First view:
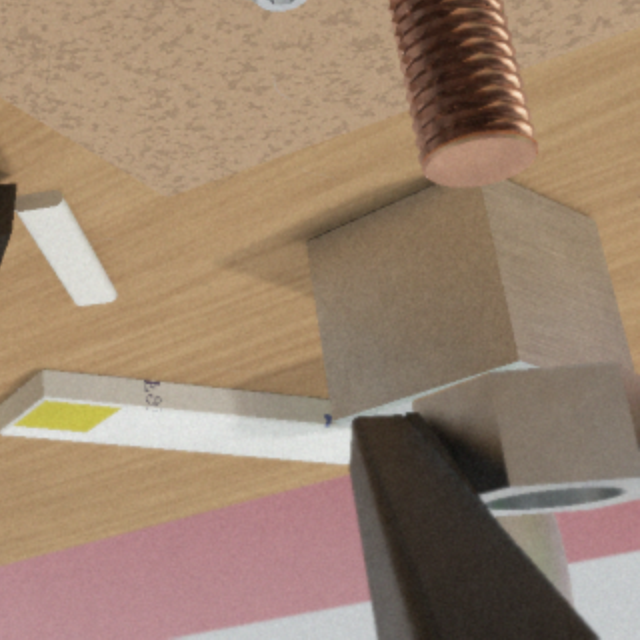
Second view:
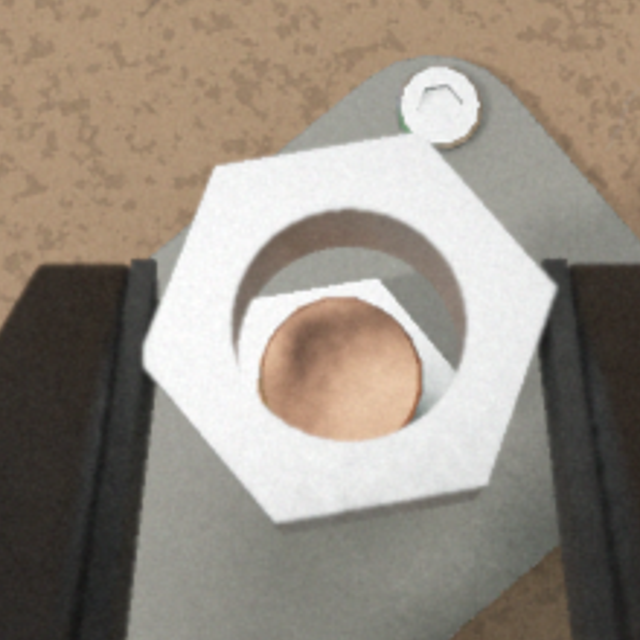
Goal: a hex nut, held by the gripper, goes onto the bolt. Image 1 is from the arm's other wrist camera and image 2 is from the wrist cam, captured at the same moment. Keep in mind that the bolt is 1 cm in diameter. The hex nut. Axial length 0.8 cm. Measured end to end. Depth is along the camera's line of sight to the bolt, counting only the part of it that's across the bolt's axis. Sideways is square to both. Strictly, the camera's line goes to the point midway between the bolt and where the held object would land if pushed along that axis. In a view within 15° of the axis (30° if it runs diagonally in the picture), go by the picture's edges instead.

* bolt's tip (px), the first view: [480, 163]
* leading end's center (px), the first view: [530, 389]
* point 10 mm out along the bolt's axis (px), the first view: [503, 270]
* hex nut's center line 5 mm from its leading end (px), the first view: [543, 453]
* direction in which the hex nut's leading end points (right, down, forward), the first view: [-0.05, -0.92, 0.39]
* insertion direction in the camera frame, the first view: [-0.03, -0.88, 0.47]
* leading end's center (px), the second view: [348, 353]
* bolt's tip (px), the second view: [340, 377]
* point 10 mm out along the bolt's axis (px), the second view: [344, 366]
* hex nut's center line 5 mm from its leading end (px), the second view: [348, 336]
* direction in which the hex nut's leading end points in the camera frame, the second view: [0.00, 0.20, 0.98]
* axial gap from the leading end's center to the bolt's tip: 20 mm
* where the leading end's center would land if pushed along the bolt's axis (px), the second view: [340, 377]
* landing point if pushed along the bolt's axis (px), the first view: [480, 163]
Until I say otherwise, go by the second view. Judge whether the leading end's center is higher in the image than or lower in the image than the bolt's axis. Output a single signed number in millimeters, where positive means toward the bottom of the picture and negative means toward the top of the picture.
0
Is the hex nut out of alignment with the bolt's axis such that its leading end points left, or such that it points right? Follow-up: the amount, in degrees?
right, 1°
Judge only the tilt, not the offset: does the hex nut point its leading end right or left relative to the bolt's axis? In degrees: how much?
right, 1°
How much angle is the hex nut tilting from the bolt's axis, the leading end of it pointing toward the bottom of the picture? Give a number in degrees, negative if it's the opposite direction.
5
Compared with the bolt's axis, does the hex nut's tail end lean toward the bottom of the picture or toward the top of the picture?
up
